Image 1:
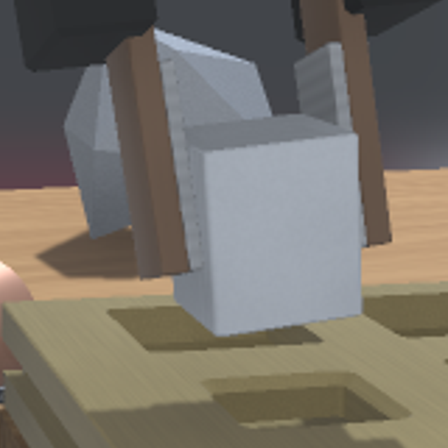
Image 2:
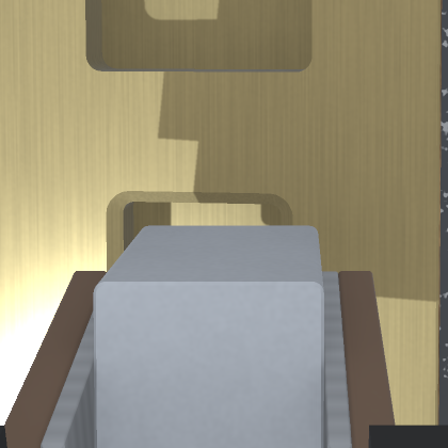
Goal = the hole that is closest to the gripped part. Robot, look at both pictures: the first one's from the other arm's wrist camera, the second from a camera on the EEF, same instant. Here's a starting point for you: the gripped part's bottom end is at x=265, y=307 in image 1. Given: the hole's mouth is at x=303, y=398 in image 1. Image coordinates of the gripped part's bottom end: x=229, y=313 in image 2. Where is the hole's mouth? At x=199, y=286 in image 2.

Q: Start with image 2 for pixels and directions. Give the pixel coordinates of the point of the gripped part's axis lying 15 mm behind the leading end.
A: x=219, y=355
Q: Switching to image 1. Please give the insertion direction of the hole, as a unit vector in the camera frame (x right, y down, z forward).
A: [-0.03, 0.92, 0.38]
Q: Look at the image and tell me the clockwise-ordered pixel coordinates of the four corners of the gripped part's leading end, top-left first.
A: x=172, y=300, x=309, y=280, x=364, y=315, x=216, y=338
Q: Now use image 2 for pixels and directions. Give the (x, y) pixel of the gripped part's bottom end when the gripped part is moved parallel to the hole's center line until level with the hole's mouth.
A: x=247, y=279
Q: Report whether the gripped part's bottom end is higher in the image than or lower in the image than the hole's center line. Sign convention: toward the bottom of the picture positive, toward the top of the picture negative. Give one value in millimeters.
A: -1
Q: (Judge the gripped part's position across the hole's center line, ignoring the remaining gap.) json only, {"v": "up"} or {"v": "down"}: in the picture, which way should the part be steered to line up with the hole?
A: {"v": "down"}
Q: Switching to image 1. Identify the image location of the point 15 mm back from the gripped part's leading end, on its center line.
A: x=260, y=210
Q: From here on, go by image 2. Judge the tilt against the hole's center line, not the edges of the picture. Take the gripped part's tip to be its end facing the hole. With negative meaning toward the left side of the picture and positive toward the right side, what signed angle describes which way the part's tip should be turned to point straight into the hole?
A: +5.7°
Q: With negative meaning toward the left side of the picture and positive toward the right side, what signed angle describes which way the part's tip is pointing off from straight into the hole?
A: -5.7°
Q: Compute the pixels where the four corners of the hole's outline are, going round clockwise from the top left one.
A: x=119, y=204, x=279, y=207, x=279, y=368, x=120, y=362
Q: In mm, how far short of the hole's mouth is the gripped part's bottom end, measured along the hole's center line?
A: 15 mm
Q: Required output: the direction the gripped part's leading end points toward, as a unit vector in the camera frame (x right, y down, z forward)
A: [0.00, -0.03, 1.00]
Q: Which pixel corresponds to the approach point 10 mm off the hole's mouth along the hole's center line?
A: x=183, y=307
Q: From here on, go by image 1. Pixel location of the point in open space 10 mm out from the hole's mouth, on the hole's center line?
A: x=306, y=337
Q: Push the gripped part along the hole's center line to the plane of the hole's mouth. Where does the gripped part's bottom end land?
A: x=262, y=403
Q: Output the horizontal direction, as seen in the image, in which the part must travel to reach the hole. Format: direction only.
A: right
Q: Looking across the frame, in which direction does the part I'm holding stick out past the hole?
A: To the left.
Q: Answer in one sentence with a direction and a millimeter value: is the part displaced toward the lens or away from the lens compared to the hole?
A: It is displaced 4 mm toward the lens.
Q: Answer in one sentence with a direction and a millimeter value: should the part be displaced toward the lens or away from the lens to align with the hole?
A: It should be displaced 4 mm away from the lens.
